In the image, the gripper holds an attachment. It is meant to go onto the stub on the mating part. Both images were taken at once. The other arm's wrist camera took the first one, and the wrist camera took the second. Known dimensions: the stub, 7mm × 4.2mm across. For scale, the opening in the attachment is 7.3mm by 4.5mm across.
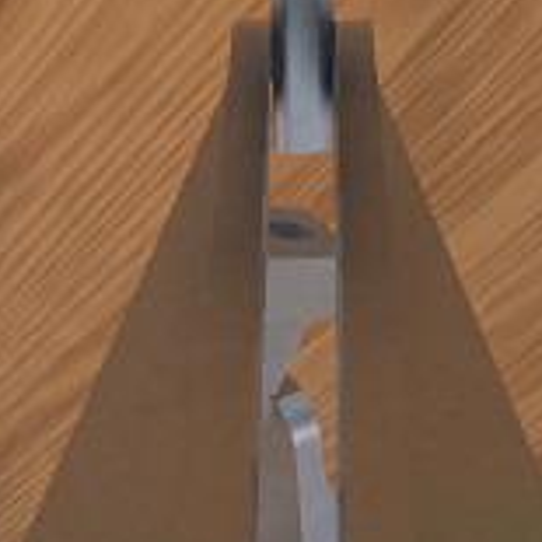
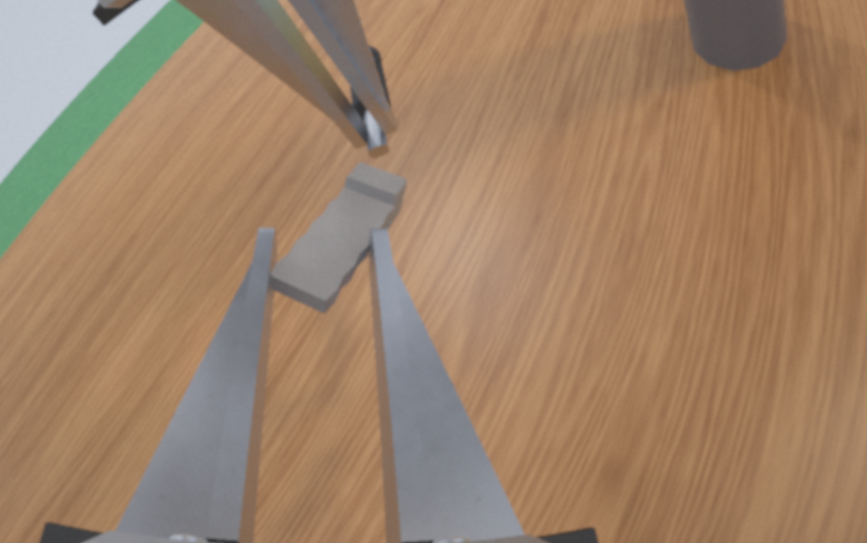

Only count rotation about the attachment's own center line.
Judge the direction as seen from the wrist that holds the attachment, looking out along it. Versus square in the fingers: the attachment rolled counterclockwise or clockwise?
Clockwise
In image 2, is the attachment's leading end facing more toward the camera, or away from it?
Away
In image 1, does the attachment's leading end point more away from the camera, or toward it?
Toward
